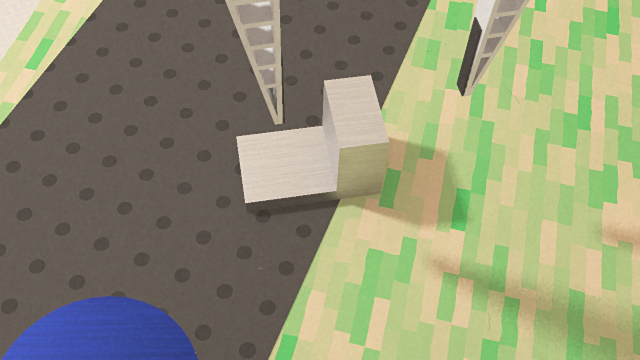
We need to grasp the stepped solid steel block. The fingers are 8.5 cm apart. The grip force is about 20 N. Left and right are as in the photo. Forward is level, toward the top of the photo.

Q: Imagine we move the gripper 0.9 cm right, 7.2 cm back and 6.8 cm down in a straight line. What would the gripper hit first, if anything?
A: Nothing
